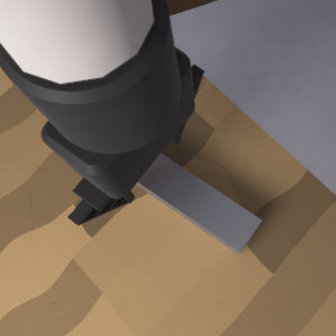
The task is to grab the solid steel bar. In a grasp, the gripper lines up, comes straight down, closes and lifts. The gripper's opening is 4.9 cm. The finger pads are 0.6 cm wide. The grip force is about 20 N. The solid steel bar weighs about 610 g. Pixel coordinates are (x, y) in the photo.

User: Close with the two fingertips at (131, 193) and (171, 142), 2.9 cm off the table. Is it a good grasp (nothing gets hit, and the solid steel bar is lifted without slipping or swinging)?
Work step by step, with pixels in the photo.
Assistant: Way in: clear.
Between the pads: nothing. They close 0.9 cm short of it.
Answer: No
